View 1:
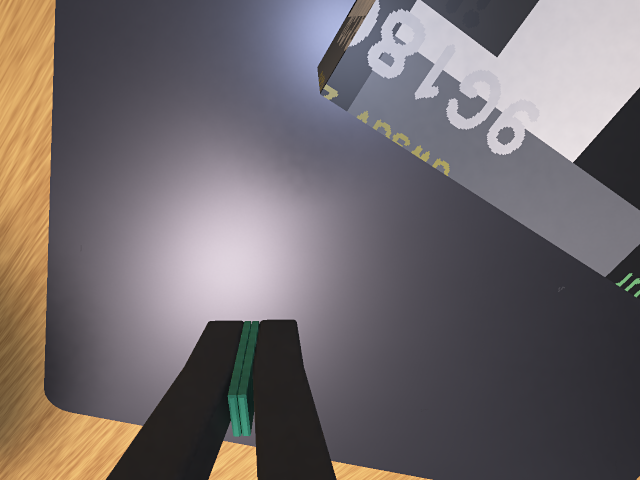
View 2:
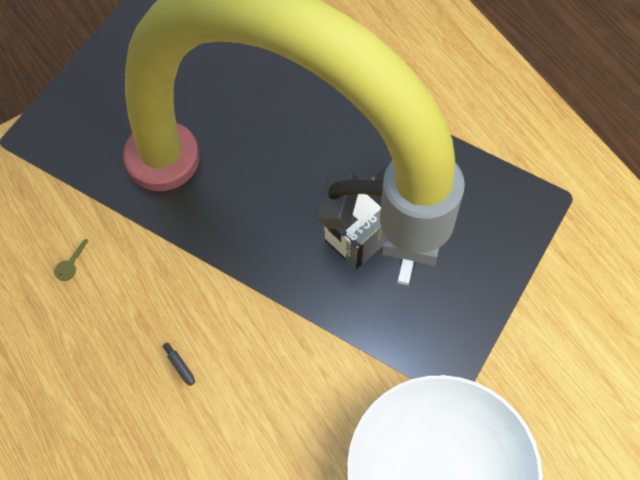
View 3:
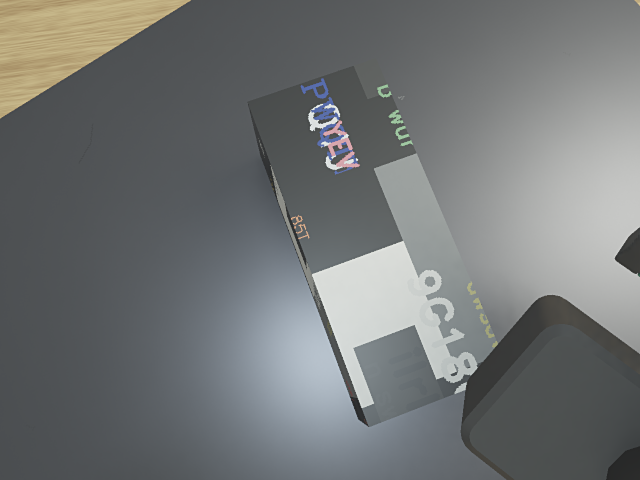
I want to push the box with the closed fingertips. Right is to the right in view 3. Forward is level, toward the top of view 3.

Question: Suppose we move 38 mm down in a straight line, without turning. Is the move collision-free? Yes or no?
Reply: Yes
